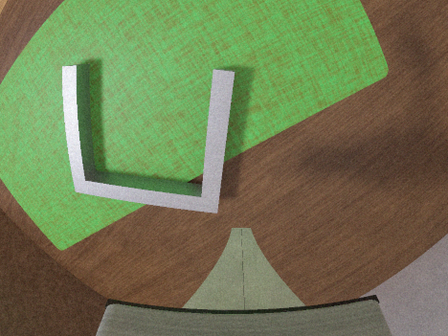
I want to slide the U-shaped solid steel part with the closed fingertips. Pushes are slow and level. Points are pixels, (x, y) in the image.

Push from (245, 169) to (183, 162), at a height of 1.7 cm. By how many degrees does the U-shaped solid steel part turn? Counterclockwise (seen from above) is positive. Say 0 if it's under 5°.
0
